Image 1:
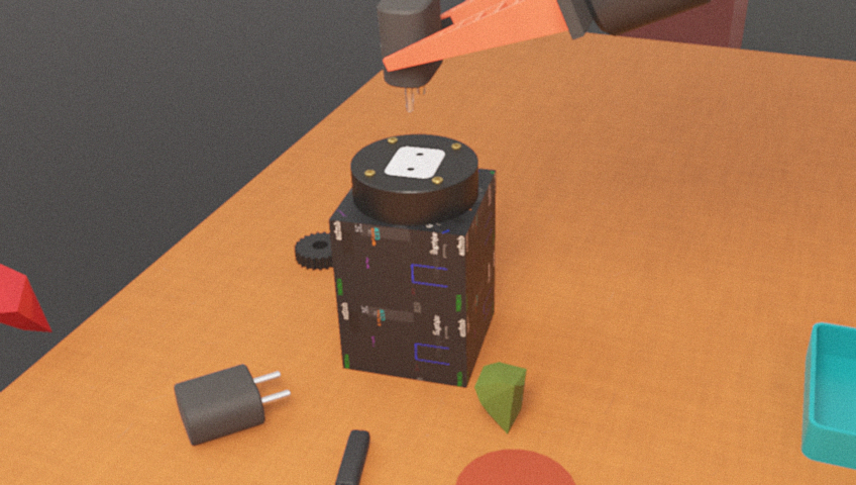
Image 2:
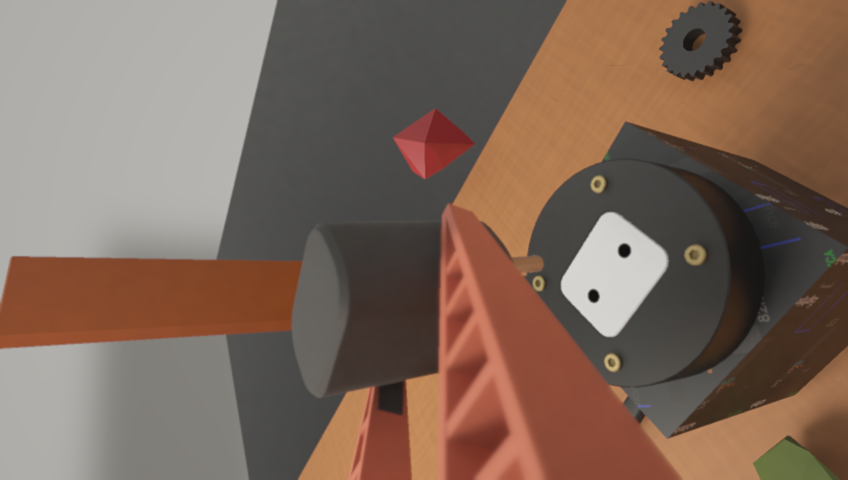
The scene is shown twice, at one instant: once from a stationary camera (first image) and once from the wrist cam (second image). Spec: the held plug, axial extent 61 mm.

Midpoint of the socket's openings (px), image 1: (415, 161)
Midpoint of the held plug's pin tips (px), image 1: (416, 101)
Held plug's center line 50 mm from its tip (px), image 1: (410, 16)
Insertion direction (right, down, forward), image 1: [0.03, 0.85, 0.53]
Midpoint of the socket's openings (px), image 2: (608, 273)
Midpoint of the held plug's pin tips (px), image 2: (524, 288)
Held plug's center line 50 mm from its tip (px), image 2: (360, 307)
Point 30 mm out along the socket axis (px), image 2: (545, 273)
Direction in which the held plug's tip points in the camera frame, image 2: [0.86, -0.04, 0.51]
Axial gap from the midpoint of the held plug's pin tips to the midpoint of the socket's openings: 39 mm
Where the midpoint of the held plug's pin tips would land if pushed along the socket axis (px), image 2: (609, 287)
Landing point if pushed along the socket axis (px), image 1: (418, 164)
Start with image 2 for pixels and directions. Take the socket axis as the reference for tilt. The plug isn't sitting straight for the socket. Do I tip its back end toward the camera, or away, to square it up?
Toward
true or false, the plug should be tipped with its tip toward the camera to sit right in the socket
false
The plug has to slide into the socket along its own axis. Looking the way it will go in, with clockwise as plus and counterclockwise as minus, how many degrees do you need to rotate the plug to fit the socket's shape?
-3°
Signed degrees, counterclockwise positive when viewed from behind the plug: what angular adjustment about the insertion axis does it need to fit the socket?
+3
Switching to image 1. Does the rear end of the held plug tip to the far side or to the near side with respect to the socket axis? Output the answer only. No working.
Near side
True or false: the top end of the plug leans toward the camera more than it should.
True
